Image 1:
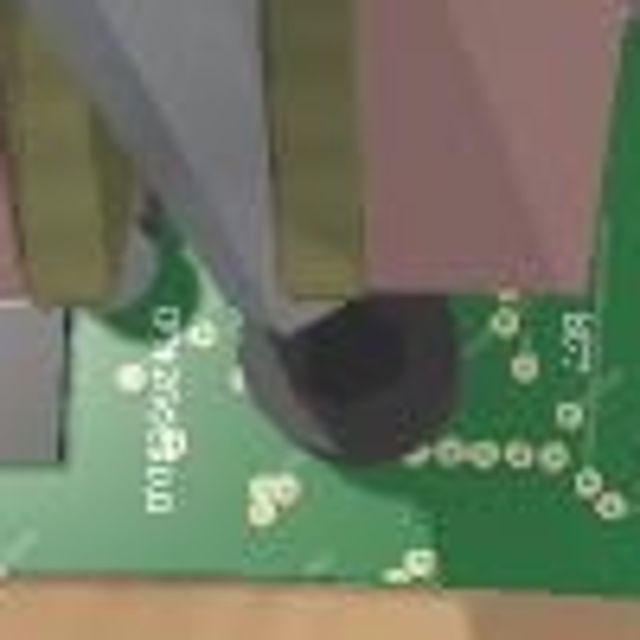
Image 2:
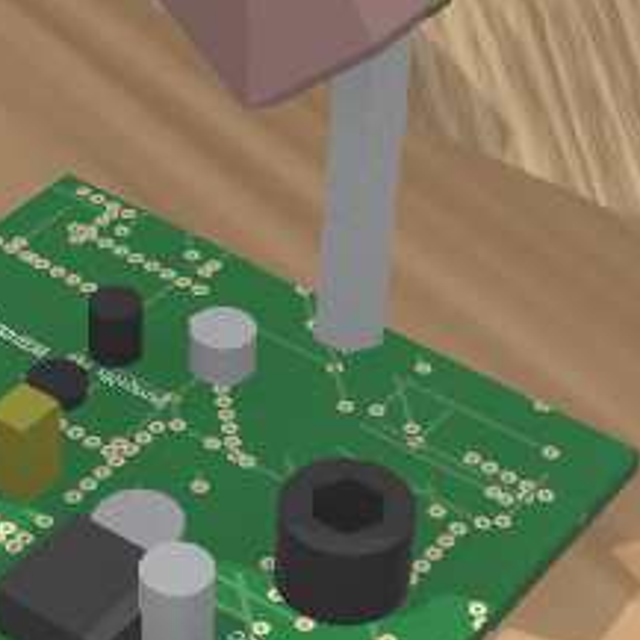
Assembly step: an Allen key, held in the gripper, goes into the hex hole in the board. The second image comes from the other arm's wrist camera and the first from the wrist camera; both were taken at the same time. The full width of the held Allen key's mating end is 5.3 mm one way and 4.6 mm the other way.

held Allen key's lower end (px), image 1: (286, 275)
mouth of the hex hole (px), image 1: (347, 347)
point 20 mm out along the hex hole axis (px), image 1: (299, 275)
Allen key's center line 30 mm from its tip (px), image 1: (196, 85)
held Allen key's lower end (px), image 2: (348, 333)
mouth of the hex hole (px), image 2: (347, 505)
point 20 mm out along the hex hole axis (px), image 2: (367, 288)
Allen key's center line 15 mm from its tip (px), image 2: (364, 145)
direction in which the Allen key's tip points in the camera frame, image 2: [-0.08, 0.76, 0.64]
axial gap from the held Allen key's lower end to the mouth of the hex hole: 16 mm
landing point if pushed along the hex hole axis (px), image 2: (333, 508)
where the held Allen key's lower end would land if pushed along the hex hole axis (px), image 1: (328, 334)
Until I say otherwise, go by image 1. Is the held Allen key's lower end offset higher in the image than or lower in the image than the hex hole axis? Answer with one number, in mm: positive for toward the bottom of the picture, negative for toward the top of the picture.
-1
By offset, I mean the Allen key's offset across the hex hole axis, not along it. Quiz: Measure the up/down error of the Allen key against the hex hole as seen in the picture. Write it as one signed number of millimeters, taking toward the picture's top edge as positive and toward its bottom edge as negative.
+1 mm
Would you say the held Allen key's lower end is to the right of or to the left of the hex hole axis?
left
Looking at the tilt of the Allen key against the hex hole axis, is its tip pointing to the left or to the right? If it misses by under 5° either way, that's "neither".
neither
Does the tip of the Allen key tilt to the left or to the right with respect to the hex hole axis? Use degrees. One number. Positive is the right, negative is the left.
-2
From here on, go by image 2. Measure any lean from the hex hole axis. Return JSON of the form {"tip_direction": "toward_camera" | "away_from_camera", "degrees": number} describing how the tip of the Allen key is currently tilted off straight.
{"tip_direction": "toward_camera", "degrees": 2}
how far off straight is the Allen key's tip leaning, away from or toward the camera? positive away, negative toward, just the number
-2°
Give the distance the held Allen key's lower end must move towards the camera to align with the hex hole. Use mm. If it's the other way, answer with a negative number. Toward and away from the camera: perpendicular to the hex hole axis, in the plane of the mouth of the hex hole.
0
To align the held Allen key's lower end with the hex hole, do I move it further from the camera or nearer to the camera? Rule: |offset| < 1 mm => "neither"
neither
